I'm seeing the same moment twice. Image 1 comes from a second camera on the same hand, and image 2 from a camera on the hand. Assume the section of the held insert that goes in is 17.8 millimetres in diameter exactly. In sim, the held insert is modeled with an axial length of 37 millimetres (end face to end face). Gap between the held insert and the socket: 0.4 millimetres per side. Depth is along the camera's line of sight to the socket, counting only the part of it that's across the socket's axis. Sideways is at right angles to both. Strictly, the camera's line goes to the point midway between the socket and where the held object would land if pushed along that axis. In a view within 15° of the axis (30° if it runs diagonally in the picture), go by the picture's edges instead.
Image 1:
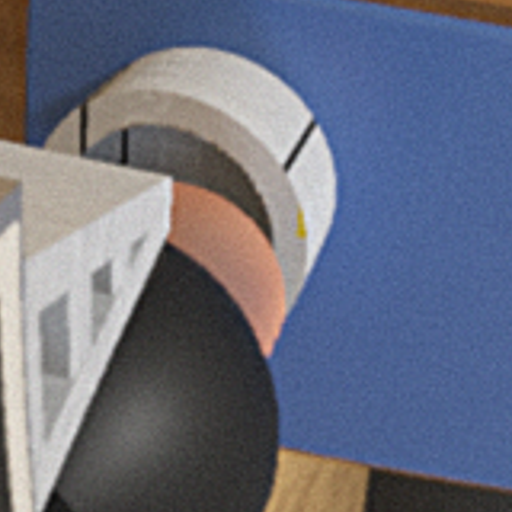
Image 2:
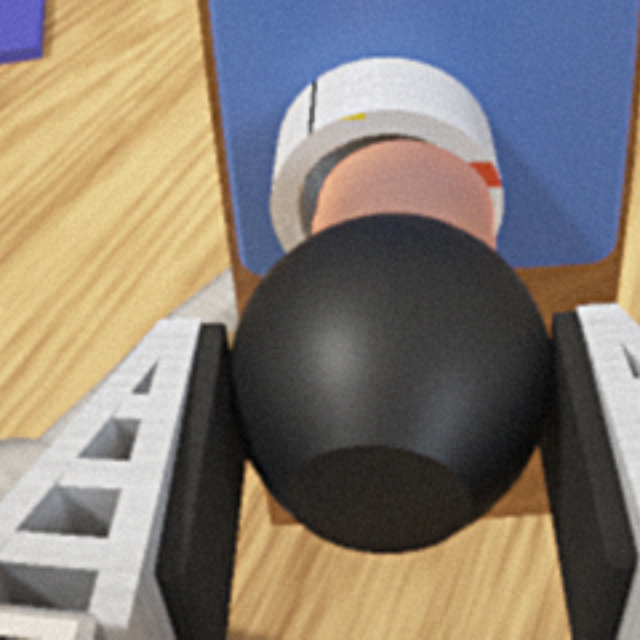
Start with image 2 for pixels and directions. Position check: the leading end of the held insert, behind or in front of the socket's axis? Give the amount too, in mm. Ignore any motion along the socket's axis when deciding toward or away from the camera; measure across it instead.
3 mm in front
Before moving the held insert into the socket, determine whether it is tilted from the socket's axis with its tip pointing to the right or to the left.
right
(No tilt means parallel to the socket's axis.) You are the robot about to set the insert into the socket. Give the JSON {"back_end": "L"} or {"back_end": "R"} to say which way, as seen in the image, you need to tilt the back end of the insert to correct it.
{"back_end": "R"}
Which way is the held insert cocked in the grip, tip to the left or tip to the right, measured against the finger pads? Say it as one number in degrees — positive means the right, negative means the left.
5
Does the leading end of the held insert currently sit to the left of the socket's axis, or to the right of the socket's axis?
right
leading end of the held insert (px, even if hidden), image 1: [181, 283]
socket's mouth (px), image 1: [164, 230]
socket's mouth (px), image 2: [387, 210]
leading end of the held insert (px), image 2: [406, 210]
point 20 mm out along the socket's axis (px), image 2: [391, 336]
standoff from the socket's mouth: 5 mm
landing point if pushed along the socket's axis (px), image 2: [404, 186]
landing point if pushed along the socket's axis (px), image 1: [197, 258]
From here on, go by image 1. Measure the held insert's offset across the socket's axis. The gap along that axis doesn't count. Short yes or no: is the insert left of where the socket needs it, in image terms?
No
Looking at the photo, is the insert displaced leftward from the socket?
No
